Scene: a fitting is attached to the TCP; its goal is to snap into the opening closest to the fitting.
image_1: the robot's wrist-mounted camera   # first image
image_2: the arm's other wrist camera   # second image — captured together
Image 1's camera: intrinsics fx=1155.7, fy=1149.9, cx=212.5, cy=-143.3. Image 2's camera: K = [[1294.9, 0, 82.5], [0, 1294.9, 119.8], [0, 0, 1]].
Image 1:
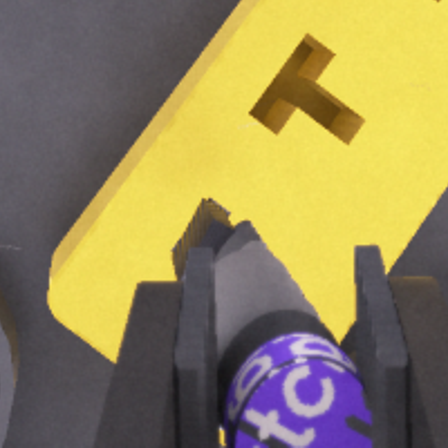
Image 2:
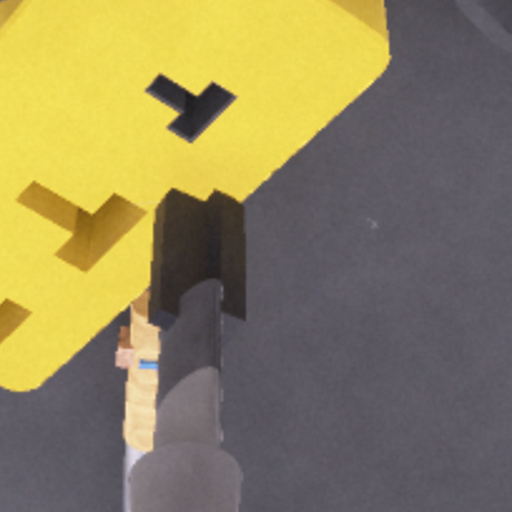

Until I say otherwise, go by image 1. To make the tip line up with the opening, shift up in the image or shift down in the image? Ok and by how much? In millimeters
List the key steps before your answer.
Tip at [213, 239], opening at [216, 243]
Gap along the axis ≈ 17.2 mm
Pushed straight in, it lands at [202, 218]
Its miss has a component of 25.2 px up in the image
Scale that way ≈ 5.91 px/mm
Offset = 25.2 / 5.91 = 4.3 mm
Answer: down, 4.3 mm
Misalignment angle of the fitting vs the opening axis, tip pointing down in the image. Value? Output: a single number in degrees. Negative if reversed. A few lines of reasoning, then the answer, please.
Tip at [213, 239]
50 mm back along its center line: [249, 318]
If it were straight, that would be at [262, 329]
The difference has a component of 11.7 px up in the image
At about 8.9 px/mm, that's 11.7 / 8.9 = 1.3 mm
Its rear end leans asin(1.3 / 50) = 1° that way, so its tip points down in the image
Answer: 1
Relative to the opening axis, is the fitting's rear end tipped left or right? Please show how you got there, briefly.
Tip at [213, 239]
50 mm back along its center line: [249, 318]
If it were straight, that would be at [262, 329]
The difference has a component of 12.0 px left
At about 8.51 px/mm, that's 12.0 / 8.51 = 1.4 mm
Its rear end leans asin(1.4 / 50) = 2° that way, so its tip points right
Answer: left
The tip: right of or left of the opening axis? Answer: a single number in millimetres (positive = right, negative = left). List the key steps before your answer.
Tip at [213, 239], opening at [216, 243]
Gap along the axis ≈ 17.2 mm
Pushed straight in, it lands at [202, 218]
Its miss has a component of 13.3 px left
Scale that way ≈ 5.72 px/mm
Offset = 13.3 / 5.72 = 2.3 mm
Answer: -2.3
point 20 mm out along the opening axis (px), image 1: [230, 271]
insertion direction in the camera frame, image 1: [-0.11, 0.12, 0.99]
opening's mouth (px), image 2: [183, 101]
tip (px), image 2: [193, 203]
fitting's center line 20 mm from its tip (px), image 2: [189, 313]
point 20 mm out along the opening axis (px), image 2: [174, 192]
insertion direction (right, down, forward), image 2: [0.12, -0.62, 0.77]
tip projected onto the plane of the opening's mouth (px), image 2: [199, 124]
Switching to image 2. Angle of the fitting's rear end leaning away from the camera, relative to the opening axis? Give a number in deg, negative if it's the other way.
1
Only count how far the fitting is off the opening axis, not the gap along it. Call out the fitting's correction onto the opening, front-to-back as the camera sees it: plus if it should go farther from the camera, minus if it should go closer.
-4.1 mm
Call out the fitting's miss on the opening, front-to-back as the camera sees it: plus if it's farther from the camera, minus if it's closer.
+4.1 mm
